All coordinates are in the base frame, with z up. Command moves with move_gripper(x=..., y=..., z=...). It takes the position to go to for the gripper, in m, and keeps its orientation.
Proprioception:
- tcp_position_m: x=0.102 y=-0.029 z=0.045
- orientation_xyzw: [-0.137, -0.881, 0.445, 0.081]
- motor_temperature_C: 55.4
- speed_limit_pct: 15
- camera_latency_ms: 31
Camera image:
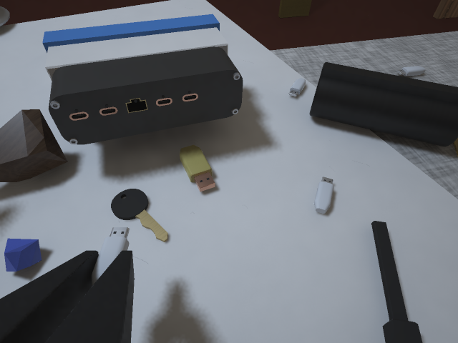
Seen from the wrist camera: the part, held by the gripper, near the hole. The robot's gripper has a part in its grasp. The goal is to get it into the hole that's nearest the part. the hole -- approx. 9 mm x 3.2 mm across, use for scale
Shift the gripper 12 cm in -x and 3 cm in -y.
move_gripper(x=-0.018, y=-0.059, z=0.045)
